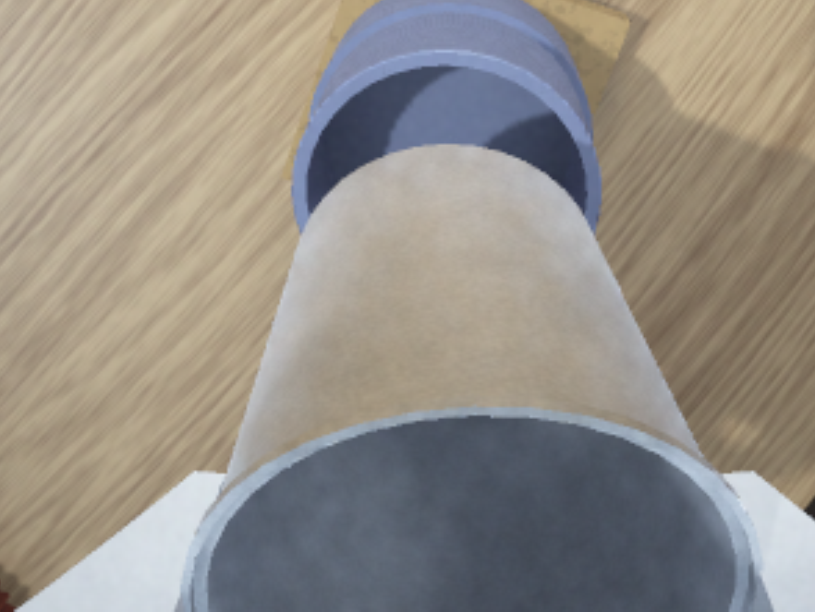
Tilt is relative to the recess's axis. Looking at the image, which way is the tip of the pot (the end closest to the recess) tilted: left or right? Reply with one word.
left

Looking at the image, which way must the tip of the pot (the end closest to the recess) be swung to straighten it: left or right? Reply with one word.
right

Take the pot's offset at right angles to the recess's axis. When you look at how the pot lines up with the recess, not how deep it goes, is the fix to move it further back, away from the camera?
No

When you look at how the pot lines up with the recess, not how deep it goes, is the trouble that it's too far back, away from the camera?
Yes

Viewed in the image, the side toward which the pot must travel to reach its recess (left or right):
Left

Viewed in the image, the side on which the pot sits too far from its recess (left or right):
Right
